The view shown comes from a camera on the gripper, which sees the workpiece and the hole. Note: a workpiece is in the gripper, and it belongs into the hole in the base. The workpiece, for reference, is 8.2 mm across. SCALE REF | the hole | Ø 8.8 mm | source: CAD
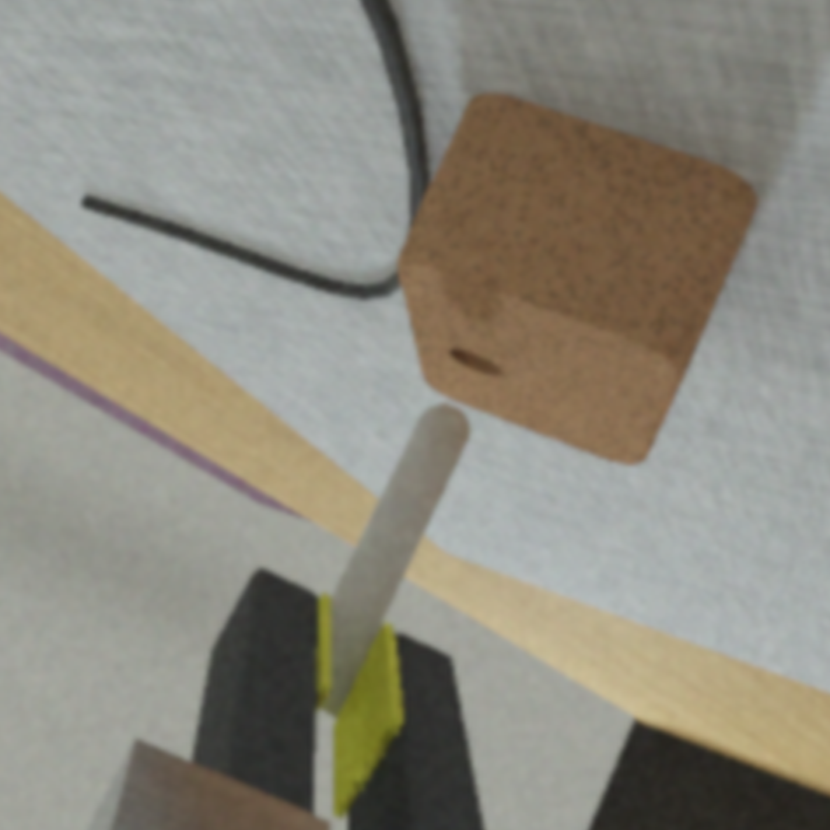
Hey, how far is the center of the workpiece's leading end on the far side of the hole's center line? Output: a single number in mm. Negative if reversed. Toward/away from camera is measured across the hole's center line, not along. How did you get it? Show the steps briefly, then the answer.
Tip at [453, 408], hole at [475, 362]
Gap along the axis ≈ 8.6 mm
Pushed straight in, it lands at [476, 357]
Its miss has a component of 4.8 px toward the camera
Scale that way ≈ 1.83 px/mm
Offset = 4.8 / 1.83 = 2.6 mm
Final answer: -2.6
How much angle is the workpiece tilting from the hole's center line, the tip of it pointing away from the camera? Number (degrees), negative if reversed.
12
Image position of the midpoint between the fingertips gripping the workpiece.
[331, 652]
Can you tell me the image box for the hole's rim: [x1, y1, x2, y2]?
[448, 348, 502, 375]
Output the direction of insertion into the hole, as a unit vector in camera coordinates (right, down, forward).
[0.41, -0.91, 0.10]
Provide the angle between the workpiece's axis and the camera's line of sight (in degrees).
65°
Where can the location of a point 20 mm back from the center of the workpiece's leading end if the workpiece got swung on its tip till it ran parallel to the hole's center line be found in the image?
[400, 529]
